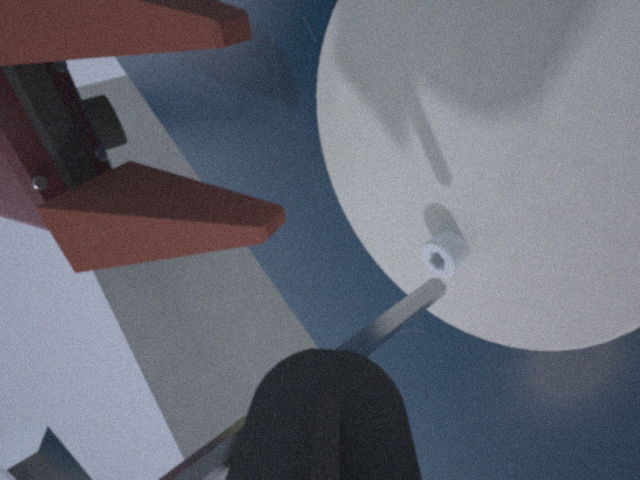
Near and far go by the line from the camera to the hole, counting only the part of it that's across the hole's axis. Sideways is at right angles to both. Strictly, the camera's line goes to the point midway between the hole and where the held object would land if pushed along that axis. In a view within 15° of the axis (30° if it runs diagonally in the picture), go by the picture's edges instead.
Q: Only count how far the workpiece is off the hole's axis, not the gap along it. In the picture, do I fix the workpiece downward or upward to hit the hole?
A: Fix it upward in the picture.
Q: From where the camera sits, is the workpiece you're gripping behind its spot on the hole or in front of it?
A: In front
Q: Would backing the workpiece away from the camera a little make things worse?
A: No
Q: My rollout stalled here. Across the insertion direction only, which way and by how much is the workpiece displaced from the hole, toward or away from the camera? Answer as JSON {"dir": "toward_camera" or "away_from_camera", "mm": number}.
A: {"dir": "toward_camera", "mm": 6.2}
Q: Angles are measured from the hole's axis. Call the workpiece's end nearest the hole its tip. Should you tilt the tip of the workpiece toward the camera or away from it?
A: toward
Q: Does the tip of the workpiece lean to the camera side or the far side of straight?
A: It leans to the far side, by 7.1°.
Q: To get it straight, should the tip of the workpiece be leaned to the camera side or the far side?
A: Lean it 7.1° to the camera side.
